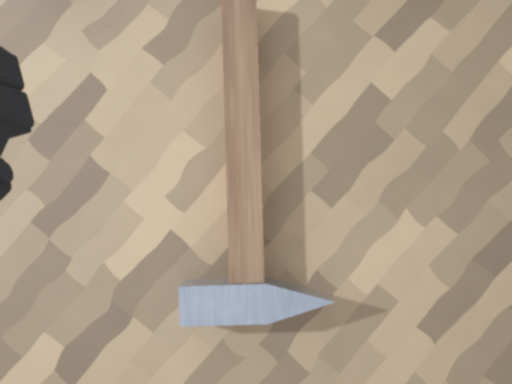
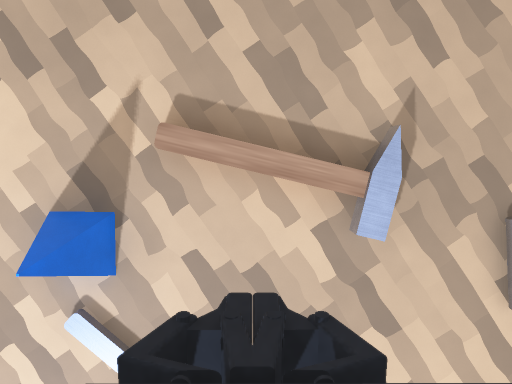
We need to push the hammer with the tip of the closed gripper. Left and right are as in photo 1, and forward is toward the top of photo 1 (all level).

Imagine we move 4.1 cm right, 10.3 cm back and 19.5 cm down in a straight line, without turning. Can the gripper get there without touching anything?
No.
